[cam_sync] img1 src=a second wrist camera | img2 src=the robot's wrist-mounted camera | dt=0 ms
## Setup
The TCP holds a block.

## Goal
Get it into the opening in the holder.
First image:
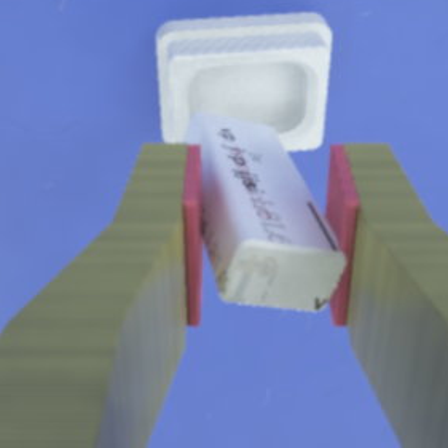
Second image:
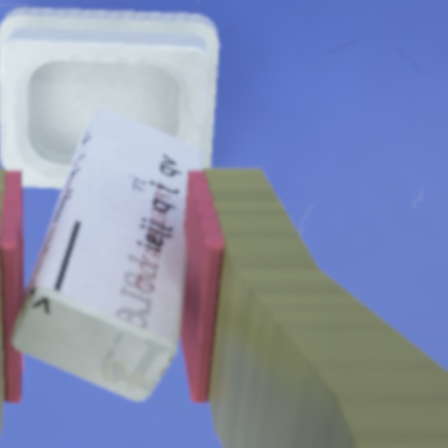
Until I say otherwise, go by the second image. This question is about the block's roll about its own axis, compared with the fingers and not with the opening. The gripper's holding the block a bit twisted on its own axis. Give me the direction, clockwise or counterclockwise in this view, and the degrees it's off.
Clockwise, 19°
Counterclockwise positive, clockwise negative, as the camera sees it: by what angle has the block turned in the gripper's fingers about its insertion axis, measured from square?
-19°
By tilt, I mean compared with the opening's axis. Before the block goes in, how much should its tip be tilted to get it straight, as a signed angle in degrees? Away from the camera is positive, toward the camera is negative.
+9°
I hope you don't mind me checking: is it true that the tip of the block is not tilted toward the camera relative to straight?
No
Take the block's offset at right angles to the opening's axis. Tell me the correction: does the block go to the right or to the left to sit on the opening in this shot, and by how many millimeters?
To the left, 6 millimeters
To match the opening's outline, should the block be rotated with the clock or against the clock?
against
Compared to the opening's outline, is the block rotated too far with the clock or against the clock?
with
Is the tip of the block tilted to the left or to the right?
The tip is tilted to the right.
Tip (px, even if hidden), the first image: (225, 141)
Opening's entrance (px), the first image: (249, 106)
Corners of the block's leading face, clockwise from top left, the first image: (194, 111), (271, 127), (255, 169), (179, 155)
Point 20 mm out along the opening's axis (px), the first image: (266, 172)
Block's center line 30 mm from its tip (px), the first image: (269, 242)
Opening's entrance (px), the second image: (101, 120)
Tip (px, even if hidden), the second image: (138, 152)
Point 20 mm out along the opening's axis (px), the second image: (90, 180)
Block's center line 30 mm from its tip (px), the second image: (102, 296)
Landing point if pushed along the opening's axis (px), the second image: (140, 122)
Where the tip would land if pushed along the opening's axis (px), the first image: (219, 108)
